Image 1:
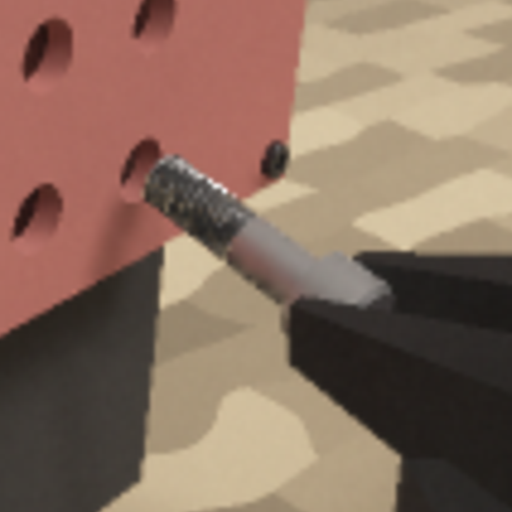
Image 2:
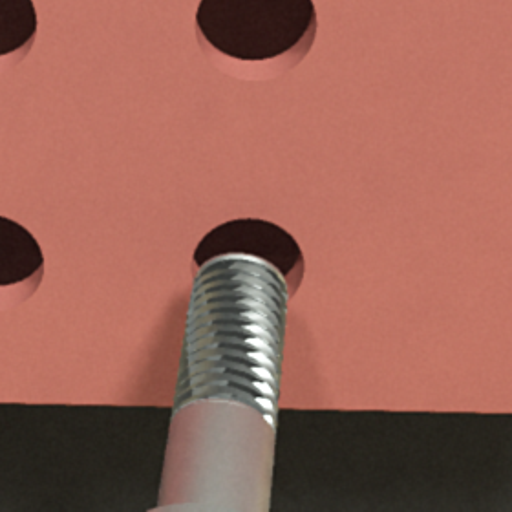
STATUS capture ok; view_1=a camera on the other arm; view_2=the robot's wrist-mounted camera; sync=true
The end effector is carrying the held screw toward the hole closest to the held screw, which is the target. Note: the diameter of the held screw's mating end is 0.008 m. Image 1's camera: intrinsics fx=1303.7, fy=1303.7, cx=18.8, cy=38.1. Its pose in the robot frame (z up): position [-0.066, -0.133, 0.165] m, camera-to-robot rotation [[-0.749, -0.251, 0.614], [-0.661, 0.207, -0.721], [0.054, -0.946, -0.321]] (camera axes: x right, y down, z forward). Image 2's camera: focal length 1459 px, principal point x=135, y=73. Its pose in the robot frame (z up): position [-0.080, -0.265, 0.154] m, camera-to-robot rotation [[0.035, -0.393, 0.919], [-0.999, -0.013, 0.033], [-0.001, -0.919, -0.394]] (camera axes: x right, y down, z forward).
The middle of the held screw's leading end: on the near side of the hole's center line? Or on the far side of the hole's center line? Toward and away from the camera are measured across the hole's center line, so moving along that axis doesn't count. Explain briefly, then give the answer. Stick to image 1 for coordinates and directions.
Image 1: tip at x=161, y=177, hole at x=141, y=170
Image 2: tip at x=240, y=286, hole at x=247, y=267
Let g be the gap along the axis, d the offset away from image 1's camera, and s the offset downward in image 1
s ≈ -0.1 mm
In image 1 it looks 2.9 mm out along the axis: 0.86 g + 0.51 d = 2.9
In image 2 it looks -0.7 mm across the axis (right is positive): 0.83 d - 0.55 s = -0.7
Solving: g = 3.9 mm, d = -0.9 mm
Answer: near side
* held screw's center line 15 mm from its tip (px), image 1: x=243, y=239
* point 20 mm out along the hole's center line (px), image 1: x=266, y=219
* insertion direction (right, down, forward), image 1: [-0.75, -0.25, 0.61]
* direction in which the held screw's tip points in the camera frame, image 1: [-0.64, -0.47, 0.60]
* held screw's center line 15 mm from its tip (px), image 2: x=222, y=428
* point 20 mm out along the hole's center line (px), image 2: x=257, y=411
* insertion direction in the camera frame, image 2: [0.03, -0.39, 0.92]
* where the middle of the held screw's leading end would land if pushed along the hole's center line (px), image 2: x=239, y=261
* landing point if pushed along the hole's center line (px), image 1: x=138, y=168
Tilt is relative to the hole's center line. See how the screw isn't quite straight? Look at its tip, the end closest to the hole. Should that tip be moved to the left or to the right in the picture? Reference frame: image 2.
Left
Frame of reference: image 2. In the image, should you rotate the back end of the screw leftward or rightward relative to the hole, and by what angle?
Rightward, 7°
